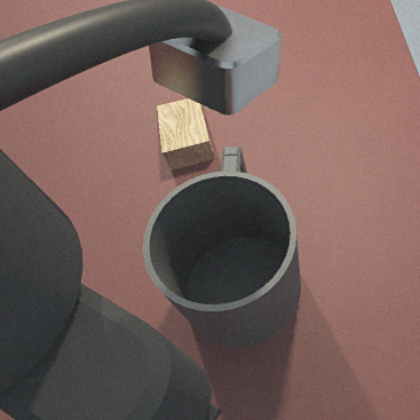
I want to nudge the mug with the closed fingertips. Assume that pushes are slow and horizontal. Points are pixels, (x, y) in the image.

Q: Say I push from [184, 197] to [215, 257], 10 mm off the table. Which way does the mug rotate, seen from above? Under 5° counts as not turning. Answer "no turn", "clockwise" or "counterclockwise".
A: counterclockwise
